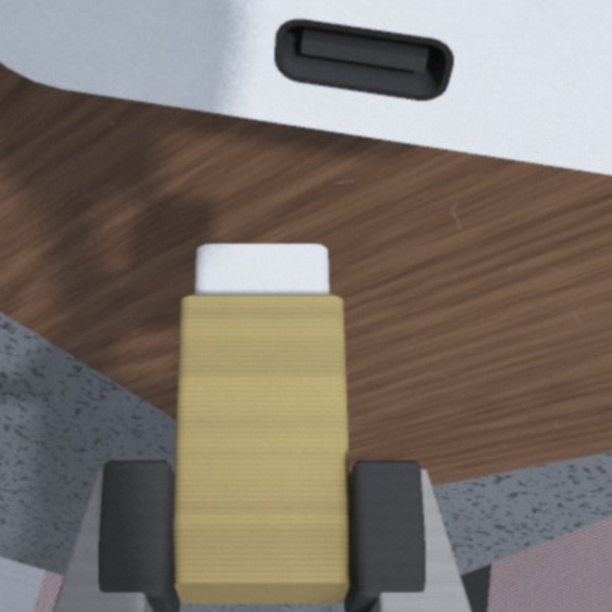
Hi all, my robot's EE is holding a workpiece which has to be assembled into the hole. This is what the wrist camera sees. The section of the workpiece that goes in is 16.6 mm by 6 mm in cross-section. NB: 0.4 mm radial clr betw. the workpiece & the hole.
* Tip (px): (262, 256)
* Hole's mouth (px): (362, 61)
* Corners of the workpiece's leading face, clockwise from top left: (195, 242), (328, 242), (325, 268), (198, 268)
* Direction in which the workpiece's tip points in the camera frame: [0.00, -0.93, 0.37]
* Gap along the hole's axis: 7.1 mm
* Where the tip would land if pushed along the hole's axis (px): (272, 213)
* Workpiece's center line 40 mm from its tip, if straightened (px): (193, 547)
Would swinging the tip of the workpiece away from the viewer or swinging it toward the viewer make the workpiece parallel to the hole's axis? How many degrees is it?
Away, 4 degrees
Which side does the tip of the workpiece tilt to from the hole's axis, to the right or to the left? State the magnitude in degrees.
Left, 11 degrees
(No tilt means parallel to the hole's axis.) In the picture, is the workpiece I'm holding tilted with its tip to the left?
Yes
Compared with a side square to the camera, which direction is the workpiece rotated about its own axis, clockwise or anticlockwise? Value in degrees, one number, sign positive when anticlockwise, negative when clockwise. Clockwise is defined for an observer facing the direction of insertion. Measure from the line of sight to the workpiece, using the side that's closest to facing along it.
0
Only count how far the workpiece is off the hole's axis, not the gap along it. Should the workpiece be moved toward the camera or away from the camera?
toward the camera
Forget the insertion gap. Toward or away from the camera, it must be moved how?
Toward the camera
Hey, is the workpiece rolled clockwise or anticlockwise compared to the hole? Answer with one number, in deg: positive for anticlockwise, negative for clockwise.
+1
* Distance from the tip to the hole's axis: 27.7 mm
